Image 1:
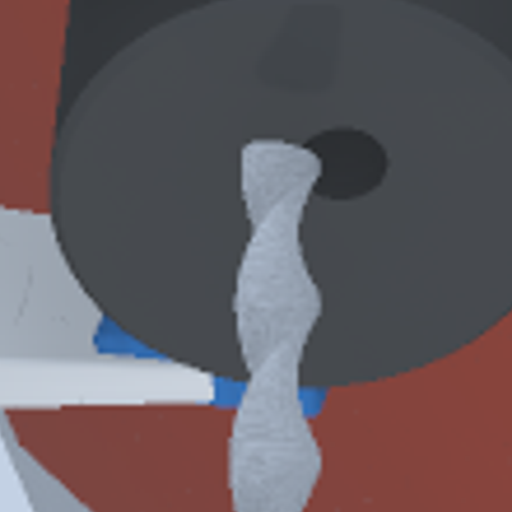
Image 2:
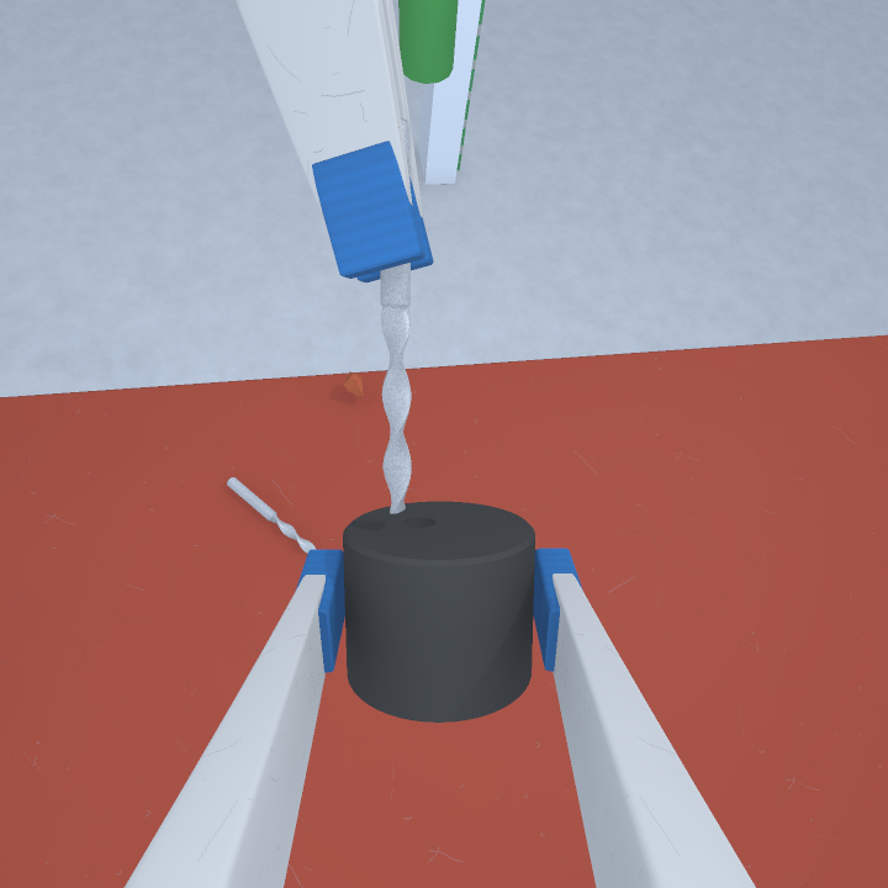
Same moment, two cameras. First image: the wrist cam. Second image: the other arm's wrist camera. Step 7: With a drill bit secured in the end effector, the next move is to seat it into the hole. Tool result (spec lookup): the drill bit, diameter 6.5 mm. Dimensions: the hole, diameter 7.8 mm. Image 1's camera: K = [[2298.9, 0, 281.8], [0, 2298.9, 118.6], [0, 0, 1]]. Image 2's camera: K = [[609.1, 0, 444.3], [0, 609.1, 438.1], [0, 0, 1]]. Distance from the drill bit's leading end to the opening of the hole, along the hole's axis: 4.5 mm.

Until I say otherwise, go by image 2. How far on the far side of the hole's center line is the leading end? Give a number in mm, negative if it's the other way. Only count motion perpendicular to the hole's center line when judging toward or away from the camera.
-4.5
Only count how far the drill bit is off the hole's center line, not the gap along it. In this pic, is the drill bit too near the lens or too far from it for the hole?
Too near
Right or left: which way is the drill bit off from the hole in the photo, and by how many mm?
Left, 5.1 mm
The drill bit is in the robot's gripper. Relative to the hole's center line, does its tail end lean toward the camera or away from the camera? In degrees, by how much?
toward, 1°
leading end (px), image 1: (281, 156)
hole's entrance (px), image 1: (341, 164)
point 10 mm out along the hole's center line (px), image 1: (345, 241)
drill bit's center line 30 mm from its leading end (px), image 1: (276, 421)
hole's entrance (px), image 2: (419, 522)
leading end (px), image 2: (397, 509)
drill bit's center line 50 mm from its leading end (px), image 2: (395, 286)
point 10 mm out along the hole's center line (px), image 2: (419, 481)
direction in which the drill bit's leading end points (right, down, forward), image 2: [-0.01, 0.98, 0.19]
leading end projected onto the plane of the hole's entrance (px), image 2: (398, 528)
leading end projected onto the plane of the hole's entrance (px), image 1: (281, 122)
